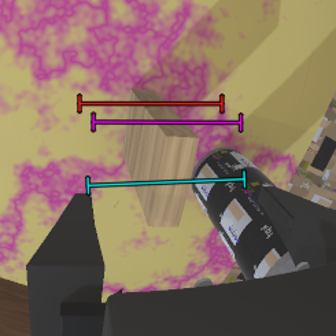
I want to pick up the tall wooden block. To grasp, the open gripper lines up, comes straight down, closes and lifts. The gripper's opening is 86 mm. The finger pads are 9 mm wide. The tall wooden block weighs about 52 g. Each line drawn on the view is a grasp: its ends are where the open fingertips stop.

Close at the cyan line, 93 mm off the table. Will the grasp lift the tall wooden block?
Yes
